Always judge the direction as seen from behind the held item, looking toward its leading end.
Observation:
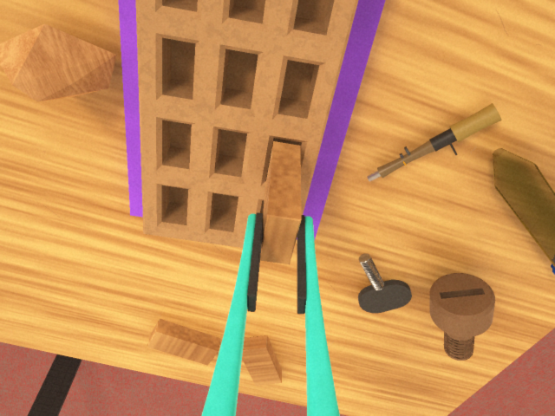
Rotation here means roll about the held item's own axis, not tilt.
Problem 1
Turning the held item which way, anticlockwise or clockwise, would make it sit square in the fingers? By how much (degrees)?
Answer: Anticlockwise, 7.6 degrees
